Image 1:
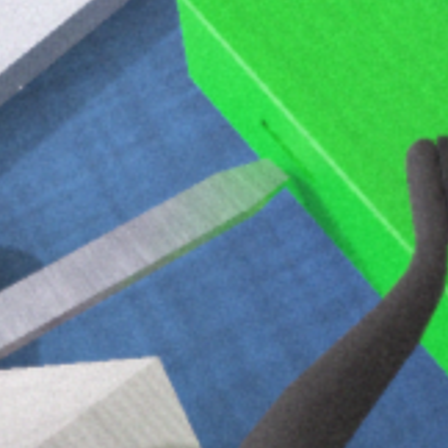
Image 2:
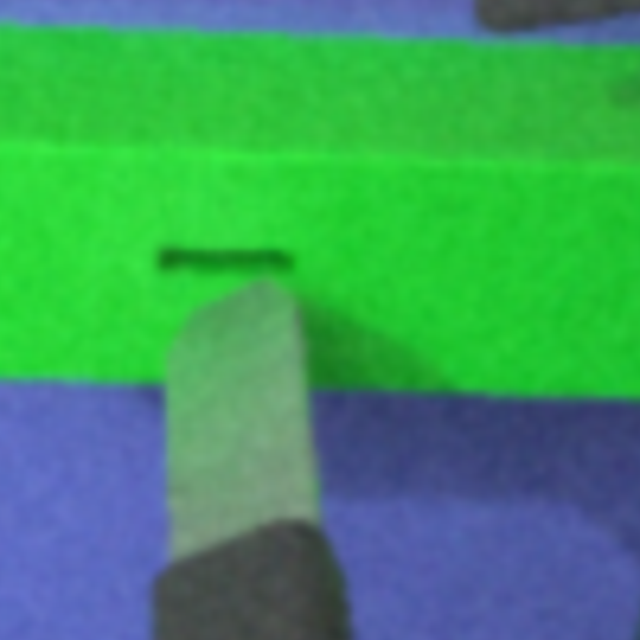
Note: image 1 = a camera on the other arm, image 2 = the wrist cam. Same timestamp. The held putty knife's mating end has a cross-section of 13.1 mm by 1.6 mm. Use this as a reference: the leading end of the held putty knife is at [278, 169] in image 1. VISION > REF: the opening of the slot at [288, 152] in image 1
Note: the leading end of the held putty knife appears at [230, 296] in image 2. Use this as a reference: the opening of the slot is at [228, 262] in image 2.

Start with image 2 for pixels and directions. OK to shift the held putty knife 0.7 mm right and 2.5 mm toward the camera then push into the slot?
No. Tilt the held putty knife's tail end 5 degrees right and 2 degrees away from the camera, pivoting on its leading end. Turn it 31 degrees clockwise, as seen from its tail end. Then make that move, and push it straight in.

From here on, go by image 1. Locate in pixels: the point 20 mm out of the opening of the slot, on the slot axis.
[182, 223]

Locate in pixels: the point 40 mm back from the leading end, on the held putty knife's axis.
[48, 297]

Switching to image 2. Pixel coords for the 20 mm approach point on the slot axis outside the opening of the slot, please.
[253, 354]

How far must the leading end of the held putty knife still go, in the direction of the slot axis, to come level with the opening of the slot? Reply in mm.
2.2 mm

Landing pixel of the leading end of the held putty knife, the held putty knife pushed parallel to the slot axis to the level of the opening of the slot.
[227, 287]

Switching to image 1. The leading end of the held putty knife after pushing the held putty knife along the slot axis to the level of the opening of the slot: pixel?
[289, 161]

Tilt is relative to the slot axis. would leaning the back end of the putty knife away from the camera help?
no
